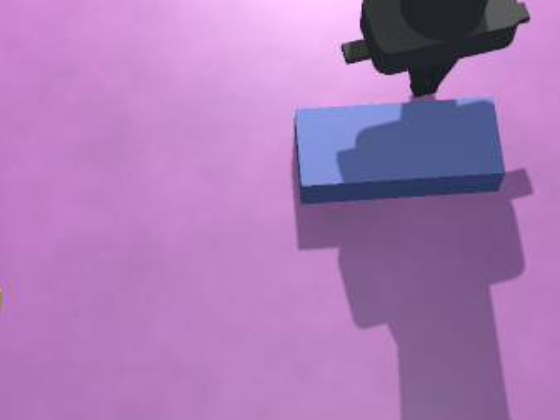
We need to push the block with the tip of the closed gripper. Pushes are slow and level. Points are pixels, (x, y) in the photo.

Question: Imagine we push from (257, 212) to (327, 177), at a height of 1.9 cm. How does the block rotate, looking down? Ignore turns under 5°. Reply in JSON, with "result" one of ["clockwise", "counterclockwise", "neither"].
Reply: {"result": "neither"}
